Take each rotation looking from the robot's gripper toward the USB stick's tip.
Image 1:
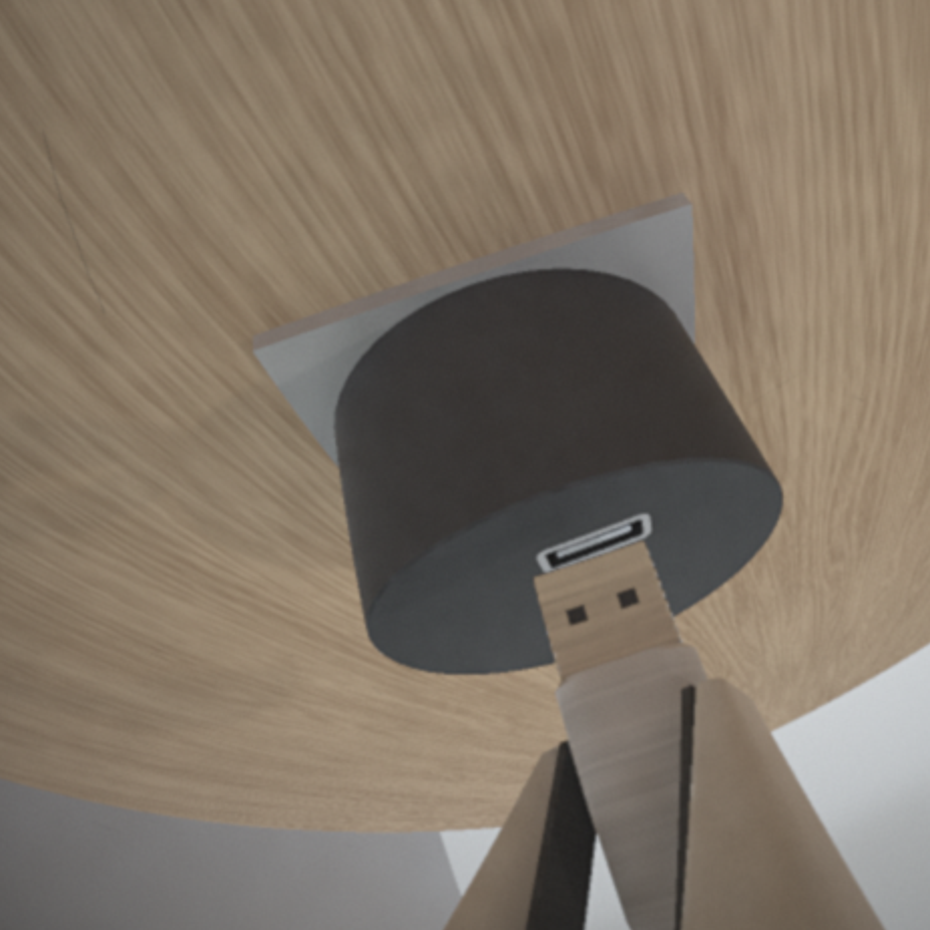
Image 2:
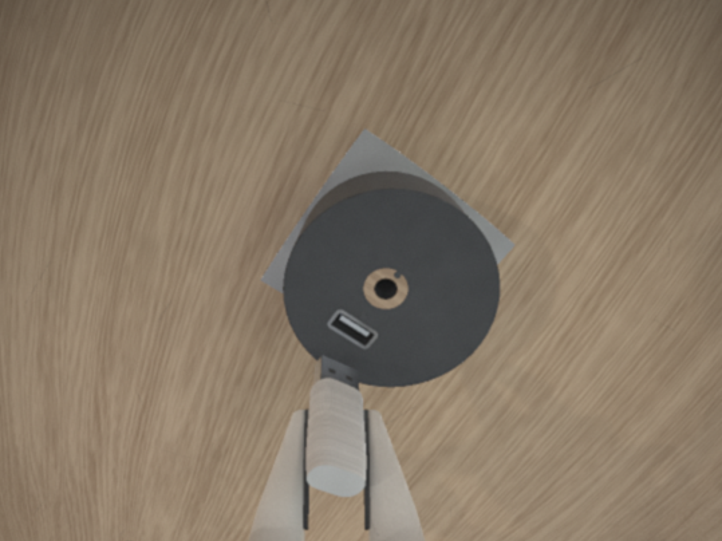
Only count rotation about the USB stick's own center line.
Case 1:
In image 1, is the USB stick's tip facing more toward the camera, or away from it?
Away
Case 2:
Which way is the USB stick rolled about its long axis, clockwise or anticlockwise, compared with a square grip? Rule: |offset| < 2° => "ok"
Clockwise
